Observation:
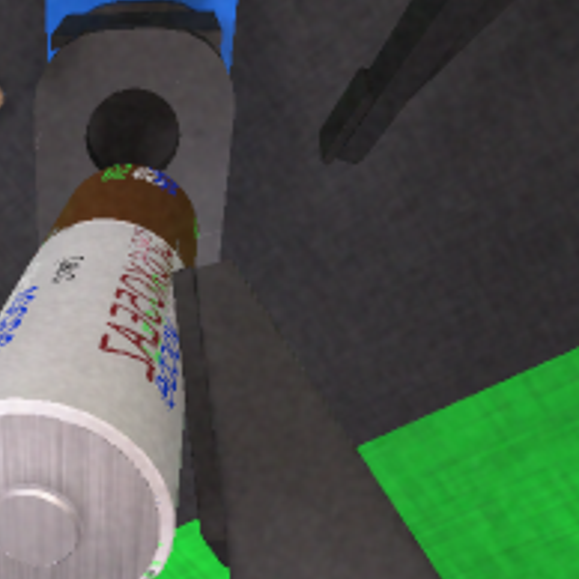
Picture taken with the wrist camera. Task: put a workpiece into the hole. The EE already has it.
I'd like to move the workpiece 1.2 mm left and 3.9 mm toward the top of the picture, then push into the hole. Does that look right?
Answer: No. That move goes the wrong way. Tilt the workpiece's tail end 4 deg right and 4 deg toward the bottom of the picture, pivoting on its tip. Move the workpiece 1.2 mm left and 3.9 mm toward the bottom of the picture. Then guide it straight in.

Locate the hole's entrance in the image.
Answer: [132, 137]

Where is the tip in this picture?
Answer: [128, 232]

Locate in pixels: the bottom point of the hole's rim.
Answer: [128, 183]

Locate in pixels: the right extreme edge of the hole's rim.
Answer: [179, 139]

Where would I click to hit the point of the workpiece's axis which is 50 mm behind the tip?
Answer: [76, 391]

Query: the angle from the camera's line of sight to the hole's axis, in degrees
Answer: 15 deg

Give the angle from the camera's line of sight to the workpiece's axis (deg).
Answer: 19 deg

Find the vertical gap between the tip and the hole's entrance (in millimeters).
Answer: 66.9 mm

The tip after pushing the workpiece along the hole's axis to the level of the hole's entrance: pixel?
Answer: [139, 120]

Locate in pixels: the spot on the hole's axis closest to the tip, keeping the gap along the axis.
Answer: [118, 256]
